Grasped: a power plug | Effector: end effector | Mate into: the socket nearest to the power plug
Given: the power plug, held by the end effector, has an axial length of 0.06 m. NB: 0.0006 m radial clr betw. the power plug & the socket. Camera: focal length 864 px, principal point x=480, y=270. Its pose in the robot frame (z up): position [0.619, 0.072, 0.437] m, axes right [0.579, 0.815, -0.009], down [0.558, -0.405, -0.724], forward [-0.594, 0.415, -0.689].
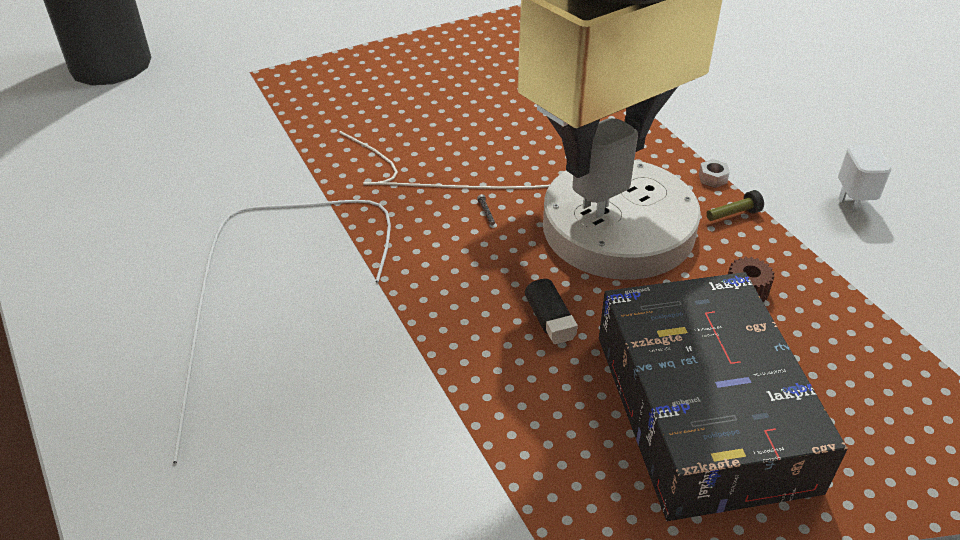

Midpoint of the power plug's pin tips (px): x=598, y=209
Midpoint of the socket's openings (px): x=598, y=213
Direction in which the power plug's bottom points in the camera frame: [-0.01, 0.76, 0.65]
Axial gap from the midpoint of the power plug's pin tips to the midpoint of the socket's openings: 4.2 mm
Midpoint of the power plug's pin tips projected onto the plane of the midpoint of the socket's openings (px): x=598, y=214

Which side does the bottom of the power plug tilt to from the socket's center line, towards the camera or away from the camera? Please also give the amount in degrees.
Towards, 3°

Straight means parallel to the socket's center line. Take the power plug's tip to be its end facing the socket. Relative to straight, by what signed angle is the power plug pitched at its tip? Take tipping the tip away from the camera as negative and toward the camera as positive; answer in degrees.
+3°

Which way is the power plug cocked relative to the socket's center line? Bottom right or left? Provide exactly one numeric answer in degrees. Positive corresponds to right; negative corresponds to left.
0

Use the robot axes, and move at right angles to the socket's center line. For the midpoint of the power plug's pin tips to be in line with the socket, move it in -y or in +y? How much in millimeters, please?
0.0 mm

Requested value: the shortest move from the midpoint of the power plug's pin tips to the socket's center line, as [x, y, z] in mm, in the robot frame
[-0.1, 0.0, 0.0]

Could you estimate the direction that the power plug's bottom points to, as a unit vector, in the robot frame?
[0.04, -0.04, -1.00]

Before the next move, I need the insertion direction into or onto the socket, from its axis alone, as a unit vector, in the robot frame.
[0.00, 0.00, -1.00]

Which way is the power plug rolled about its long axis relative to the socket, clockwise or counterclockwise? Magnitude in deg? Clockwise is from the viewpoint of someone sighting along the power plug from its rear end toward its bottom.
Counterclockwise, 2°
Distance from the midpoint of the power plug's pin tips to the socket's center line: 0.1 mm
